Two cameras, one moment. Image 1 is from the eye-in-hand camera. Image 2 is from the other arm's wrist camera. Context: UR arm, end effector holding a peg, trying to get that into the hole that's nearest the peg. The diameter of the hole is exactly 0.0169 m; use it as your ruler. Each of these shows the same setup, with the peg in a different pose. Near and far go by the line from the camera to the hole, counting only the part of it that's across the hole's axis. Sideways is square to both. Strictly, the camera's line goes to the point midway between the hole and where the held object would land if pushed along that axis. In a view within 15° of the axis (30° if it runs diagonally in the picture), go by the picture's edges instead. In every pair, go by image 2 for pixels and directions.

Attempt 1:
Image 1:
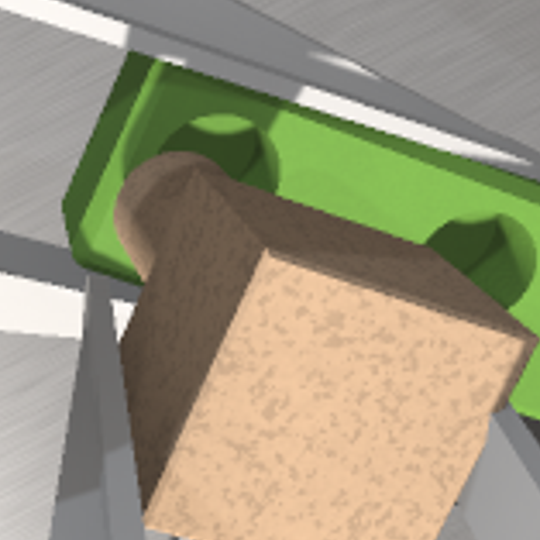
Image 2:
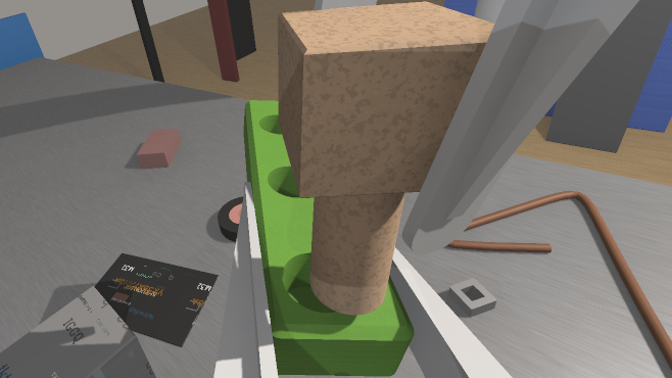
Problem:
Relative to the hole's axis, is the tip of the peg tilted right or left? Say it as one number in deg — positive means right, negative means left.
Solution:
6

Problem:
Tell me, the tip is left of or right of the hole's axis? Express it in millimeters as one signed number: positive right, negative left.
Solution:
6.0

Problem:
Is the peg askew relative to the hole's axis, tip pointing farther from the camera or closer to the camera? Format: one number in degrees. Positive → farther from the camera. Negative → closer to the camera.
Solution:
0
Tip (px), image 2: (346, 283)
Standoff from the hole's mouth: 5.0 mm

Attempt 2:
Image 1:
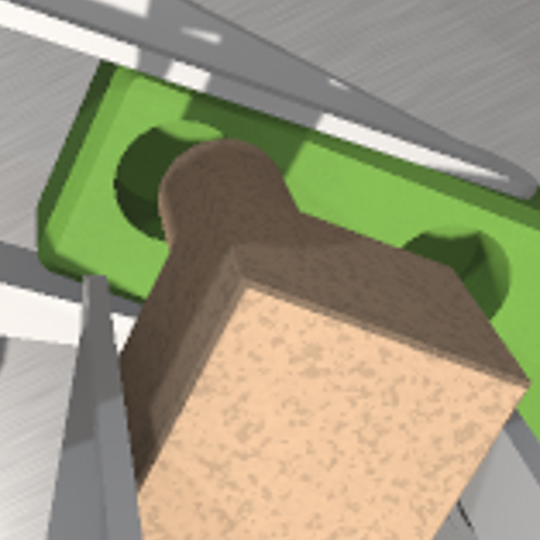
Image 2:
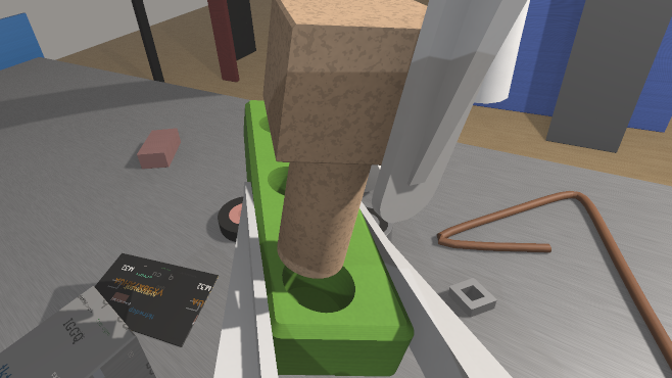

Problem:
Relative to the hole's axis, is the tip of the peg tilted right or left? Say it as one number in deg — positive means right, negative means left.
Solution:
0

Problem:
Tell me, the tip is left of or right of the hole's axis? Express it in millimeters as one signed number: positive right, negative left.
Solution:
-3.2

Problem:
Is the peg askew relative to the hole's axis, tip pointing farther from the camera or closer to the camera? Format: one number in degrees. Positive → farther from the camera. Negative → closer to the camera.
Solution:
-1
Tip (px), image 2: (310, 251)
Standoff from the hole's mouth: 5.0 mm

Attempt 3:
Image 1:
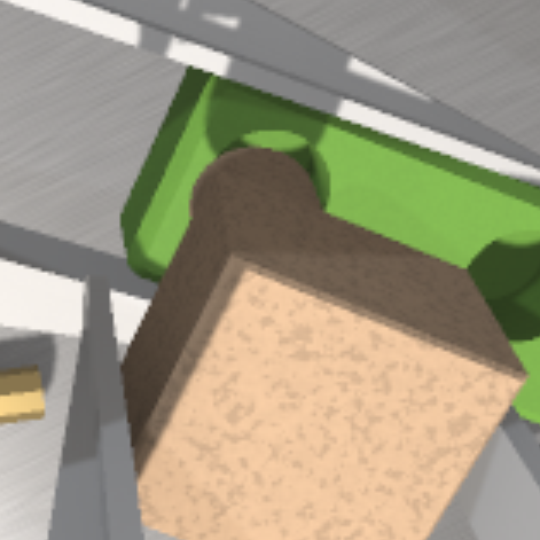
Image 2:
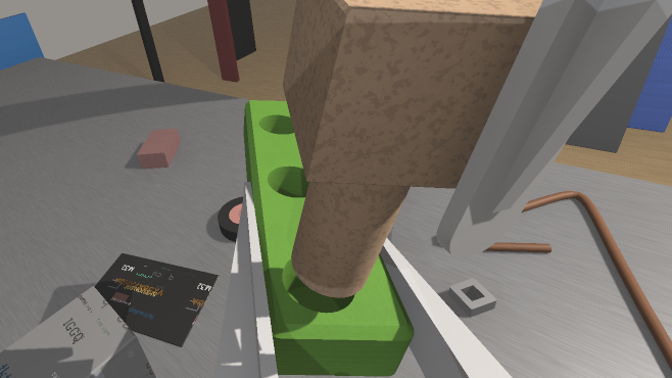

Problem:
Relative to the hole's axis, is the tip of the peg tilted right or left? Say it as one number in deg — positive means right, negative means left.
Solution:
-3

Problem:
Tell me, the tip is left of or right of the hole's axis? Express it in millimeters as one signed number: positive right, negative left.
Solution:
1.3

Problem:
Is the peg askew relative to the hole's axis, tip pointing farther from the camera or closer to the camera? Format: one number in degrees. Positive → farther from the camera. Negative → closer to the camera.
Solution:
4
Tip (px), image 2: (328, 263)
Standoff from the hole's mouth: 10.9 mm

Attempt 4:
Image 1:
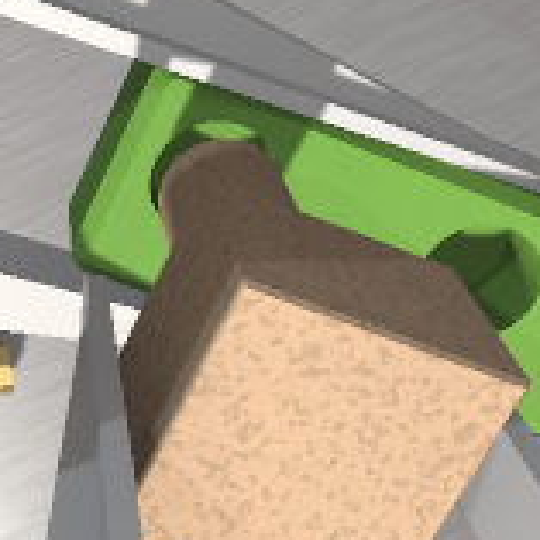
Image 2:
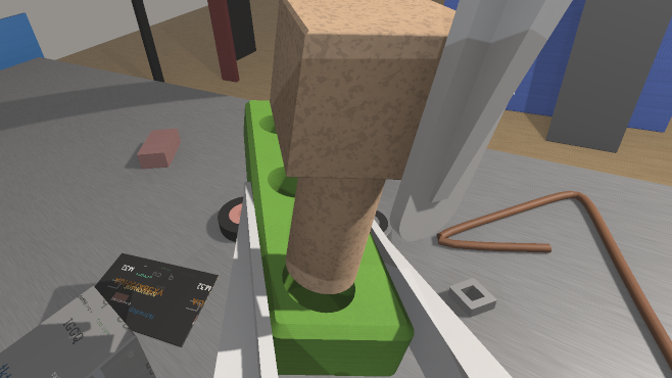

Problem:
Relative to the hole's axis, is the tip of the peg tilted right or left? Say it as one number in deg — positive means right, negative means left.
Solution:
0

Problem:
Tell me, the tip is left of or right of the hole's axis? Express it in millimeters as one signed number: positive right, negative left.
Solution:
-0.3

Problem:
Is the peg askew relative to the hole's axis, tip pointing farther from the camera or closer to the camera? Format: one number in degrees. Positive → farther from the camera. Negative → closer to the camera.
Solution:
0
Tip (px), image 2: (320, 264)
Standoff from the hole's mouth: 5.7 mm
